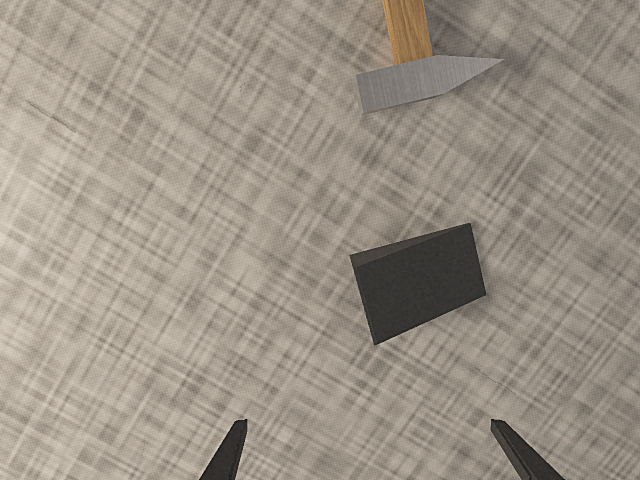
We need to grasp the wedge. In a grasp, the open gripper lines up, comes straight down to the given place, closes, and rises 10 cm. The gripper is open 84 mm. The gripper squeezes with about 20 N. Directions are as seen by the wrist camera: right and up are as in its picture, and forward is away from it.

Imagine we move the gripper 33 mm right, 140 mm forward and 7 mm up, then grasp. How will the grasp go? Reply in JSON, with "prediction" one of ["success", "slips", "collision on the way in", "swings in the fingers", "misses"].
{"prediction": "slips"}
